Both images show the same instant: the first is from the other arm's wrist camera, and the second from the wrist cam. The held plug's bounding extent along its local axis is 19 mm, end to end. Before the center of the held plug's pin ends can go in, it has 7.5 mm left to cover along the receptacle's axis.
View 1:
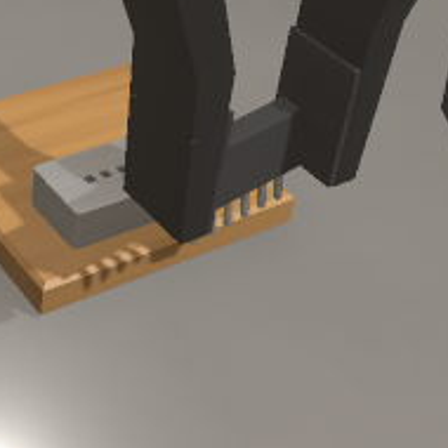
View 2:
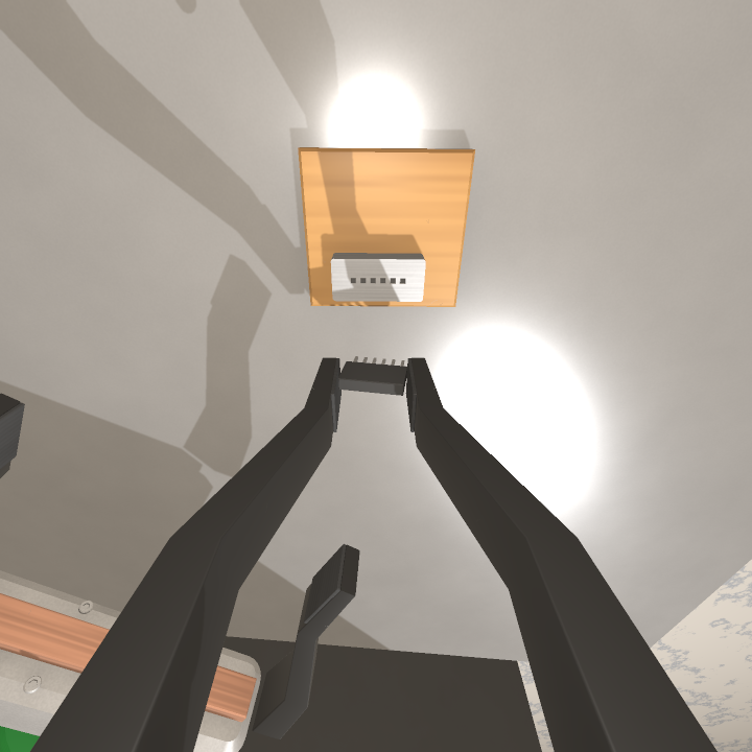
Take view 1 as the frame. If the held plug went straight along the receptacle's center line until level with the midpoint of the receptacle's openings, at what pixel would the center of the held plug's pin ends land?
(229, 254)
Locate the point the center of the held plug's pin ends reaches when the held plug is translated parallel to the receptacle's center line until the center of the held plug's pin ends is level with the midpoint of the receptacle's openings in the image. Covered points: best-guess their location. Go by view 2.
(379, 350)
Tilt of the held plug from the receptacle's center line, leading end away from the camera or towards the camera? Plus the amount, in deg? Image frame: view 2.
away, 1°
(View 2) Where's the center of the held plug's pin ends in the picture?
(379, 359)
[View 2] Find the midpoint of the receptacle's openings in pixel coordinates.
(378, 280)
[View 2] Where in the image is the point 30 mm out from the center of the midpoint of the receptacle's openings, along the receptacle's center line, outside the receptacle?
(379, 314)
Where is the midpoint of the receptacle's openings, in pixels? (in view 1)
(129, 165)
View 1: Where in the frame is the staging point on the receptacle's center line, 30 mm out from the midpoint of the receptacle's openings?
(149, 24)
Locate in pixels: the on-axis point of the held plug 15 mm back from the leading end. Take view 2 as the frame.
(372, 380)
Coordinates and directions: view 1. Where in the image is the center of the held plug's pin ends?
(236, 219)
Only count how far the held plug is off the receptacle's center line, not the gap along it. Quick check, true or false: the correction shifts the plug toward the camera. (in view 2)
True
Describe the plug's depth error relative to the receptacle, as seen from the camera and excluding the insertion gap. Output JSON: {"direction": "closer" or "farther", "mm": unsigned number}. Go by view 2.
{"direction": "farther", "mm": 27.7}
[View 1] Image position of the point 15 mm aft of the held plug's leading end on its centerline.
(237, 150)
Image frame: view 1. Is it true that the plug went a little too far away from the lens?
No
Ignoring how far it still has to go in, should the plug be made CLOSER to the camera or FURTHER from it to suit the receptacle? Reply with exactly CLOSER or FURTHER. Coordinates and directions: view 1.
FURTHER
